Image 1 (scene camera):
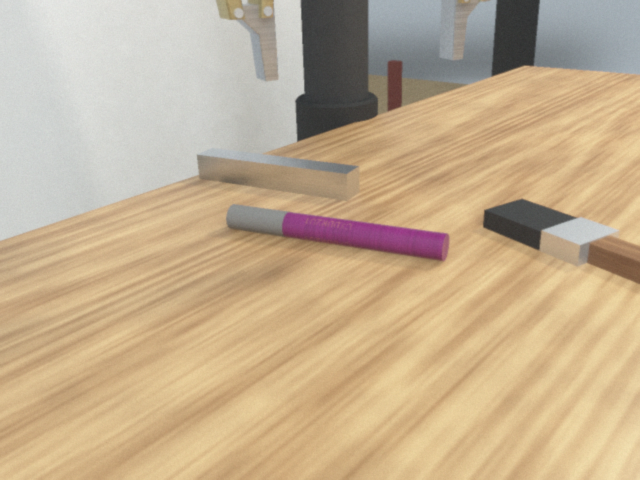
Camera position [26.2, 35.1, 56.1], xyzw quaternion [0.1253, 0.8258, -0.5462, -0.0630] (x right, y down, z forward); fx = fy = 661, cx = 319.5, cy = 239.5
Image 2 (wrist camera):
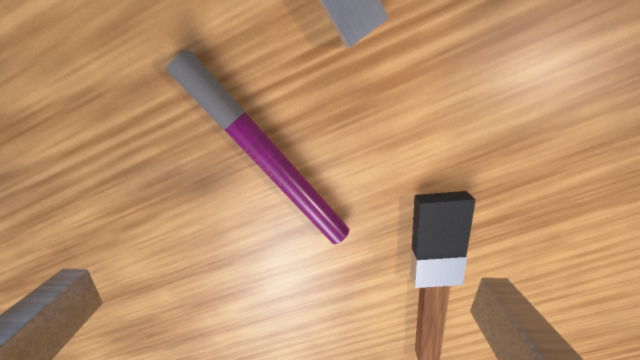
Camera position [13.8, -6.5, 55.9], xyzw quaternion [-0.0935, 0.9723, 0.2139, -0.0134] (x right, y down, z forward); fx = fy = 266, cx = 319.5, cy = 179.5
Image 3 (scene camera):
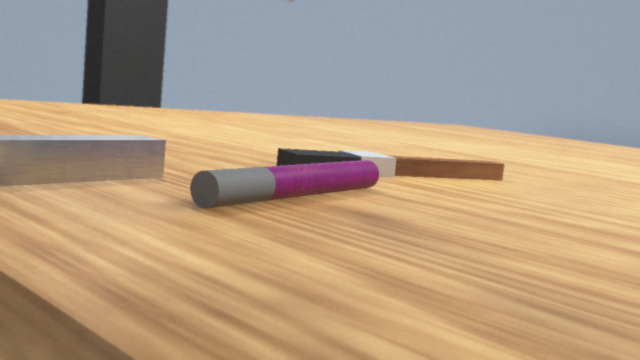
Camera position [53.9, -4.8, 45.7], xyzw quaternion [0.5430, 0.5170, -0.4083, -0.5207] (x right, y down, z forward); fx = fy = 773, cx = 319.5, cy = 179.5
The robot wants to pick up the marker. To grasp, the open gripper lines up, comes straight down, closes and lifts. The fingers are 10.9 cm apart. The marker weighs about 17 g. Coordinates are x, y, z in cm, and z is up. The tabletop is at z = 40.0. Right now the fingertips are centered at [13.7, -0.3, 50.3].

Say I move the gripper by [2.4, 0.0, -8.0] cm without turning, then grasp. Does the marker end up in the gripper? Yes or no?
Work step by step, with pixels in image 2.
Open fingertips: [163, 166] and [359, 170]
Their height above the table: 2.3 cm
Way in: clear.
Between the pads: nothing. They close 0.7 cm short of it.
Answer: No

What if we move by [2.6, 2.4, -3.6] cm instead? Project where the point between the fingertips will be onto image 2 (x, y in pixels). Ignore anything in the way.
[230, 256]

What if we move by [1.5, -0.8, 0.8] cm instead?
[223, 283]
